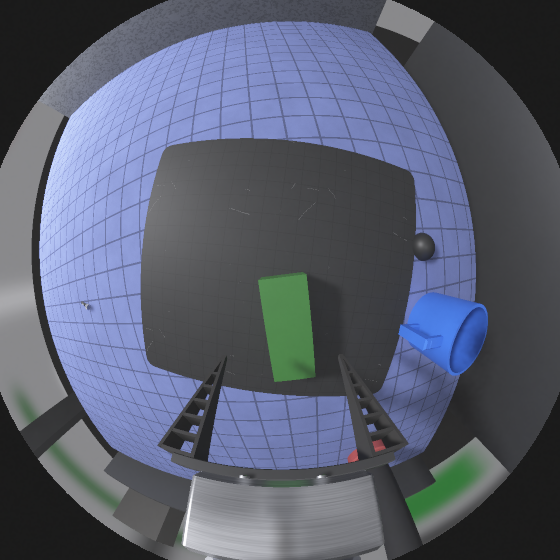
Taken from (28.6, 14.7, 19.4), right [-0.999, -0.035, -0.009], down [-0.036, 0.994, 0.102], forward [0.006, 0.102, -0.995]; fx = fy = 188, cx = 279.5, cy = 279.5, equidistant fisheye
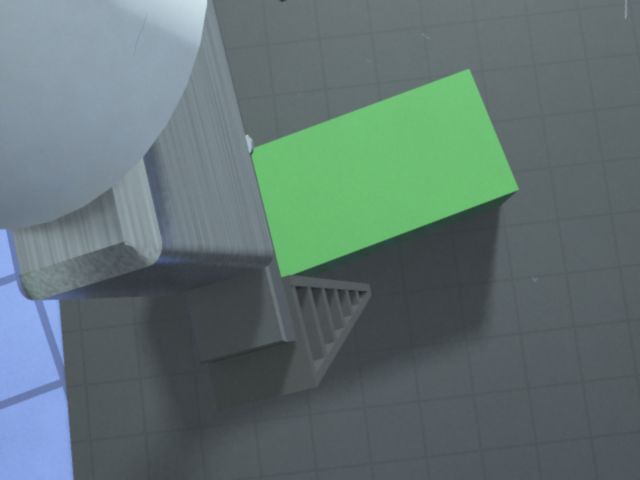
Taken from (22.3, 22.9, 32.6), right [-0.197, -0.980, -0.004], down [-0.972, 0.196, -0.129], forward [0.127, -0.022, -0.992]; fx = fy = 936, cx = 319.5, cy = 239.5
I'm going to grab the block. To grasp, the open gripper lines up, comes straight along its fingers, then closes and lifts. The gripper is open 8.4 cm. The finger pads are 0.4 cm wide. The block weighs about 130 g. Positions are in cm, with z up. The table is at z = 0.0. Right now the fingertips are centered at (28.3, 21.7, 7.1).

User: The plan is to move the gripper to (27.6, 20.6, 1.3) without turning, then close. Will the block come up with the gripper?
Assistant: Yes

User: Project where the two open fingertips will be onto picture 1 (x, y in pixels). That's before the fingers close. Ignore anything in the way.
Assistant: (248, 320) and (330, 319)
